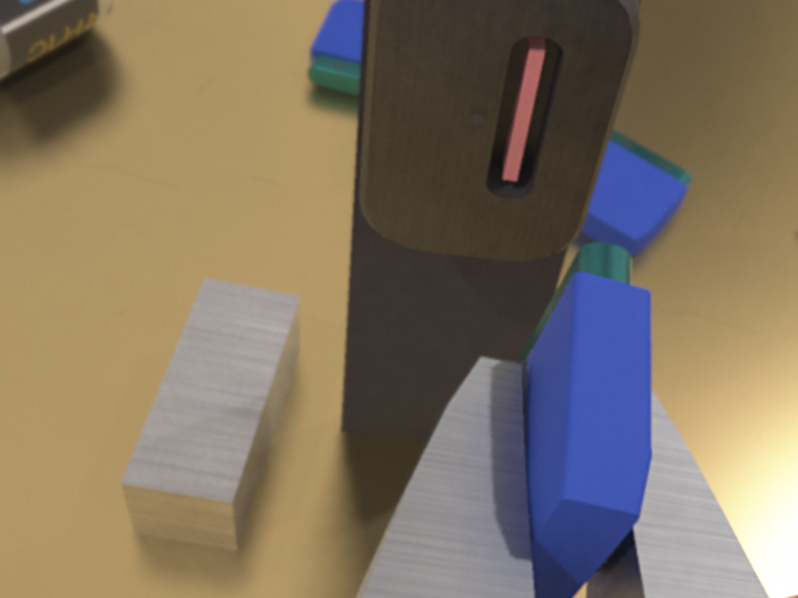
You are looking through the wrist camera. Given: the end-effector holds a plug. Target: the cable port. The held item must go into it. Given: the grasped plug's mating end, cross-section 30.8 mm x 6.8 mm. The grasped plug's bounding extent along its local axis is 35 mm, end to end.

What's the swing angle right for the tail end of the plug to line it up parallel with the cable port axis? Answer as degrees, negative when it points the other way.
3

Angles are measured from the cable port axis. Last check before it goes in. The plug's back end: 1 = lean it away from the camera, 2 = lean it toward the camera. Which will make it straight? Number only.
1

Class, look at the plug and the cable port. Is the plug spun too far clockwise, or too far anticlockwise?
clockwise

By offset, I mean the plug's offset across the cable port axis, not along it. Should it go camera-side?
Yes.

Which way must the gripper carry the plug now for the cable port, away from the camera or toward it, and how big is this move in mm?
Toward the camera, 5 mm.

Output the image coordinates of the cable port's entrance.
[522, 123]

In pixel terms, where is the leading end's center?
[568, 320]

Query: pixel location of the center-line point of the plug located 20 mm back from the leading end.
[560, 452]

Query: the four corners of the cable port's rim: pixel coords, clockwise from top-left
[513, 33], [567, 41], [529, 201], [483, 195]

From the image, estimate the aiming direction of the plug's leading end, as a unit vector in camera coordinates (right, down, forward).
[0.05, -0.75, 0.66]

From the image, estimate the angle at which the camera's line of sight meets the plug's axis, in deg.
50

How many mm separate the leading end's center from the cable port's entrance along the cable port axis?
31 mm

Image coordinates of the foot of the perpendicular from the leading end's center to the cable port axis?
[517, 293]

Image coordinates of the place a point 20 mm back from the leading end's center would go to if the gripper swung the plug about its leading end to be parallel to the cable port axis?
[569, 456]

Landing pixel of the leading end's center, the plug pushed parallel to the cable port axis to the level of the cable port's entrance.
[567, 151]
